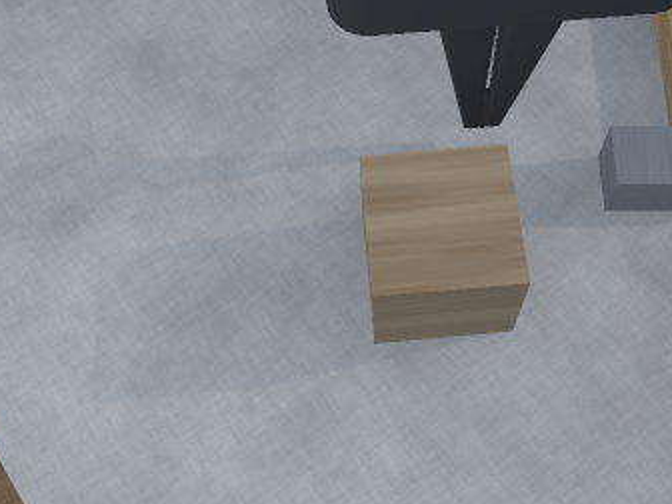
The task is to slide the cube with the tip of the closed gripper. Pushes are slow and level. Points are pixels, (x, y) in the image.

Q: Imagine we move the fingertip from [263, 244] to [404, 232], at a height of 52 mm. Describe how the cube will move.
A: It slides along with almost no turn.

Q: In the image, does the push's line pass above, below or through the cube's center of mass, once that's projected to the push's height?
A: Through it

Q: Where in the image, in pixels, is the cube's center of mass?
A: [438, 246]

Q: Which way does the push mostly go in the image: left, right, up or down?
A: right
